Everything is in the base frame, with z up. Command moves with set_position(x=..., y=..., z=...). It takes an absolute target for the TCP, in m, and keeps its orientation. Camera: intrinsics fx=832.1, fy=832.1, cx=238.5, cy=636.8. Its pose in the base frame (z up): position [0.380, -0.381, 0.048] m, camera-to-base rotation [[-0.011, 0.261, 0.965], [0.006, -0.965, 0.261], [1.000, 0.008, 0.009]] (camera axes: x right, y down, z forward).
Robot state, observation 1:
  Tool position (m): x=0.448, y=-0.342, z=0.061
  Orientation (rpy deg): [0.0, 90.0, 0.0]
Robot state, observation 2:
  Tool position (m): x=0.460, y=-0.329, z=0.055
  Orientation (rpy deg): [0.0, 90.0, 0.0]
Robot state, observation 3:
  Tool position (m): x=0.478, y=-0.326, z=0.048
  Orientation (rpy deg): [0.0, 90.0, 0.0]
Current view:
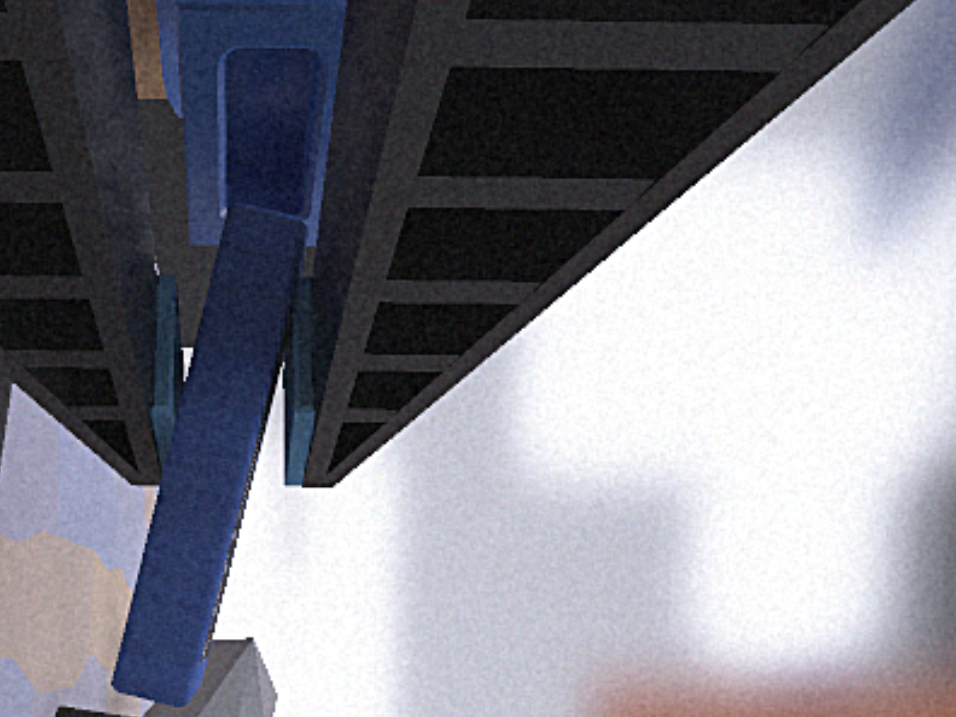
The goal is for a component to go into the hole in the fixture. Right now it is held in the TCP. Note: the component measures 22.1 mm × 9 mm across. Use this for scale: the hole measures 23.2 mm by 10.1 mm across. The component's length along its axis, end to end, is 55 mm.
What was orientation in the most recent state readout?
[0.0, 90.0, 0.0]

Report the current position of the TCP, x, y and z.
x=0.478, y=-0.326, z=0.048

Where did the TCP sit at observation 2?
x=0.460, y=-0.329, z=0.055

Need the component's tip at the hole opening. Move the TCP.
set_position(x=0.472, y=-0.317, z=0.048)
